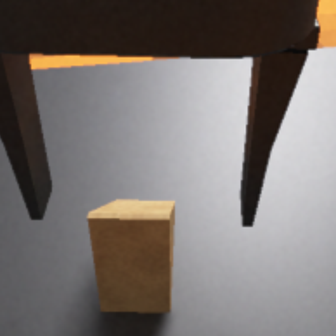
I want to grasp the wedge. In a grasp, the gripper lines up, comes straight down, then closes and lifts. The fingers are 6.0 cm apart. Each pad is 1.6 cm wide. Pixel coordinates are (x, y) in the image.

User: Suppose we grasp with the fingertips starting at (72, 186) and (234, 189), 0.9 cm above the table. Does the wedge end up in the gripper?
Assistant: No.
